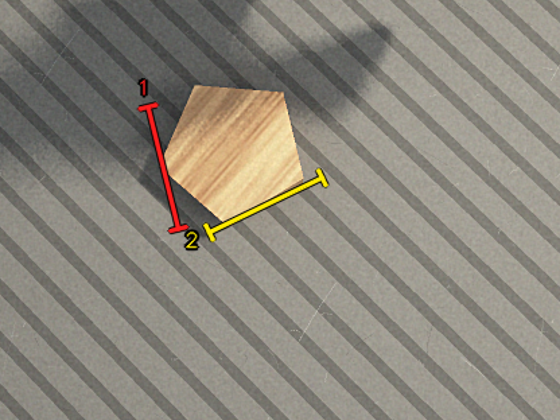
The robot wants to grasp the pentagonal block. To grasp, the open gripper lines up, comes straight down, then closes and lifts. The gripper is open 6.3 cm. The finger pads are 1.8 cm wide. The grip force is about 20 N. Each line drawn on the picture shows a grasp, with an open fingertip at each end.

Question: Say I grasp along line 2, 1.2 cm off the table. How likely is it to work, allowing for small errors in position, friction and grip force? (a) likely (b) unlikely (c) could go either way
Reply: a
